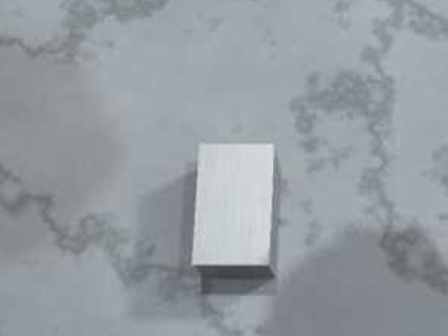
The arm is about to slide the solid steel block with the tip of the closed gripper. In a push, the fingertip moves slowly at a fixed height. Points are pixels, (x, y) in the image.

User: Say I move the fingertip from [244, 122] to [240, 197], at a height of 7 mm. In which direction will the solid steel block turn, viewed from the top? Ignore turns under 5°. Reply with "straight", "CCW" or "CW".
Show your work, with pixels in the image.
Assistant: In the image, it goes mostly down.
The center of mass is at [237, 211]. Projected to the push's height, it's at [239, 215].
The push's line passes through the center of mass.
Pushing down, through the center of mass, slides it with almost no turn.
Answer: straight
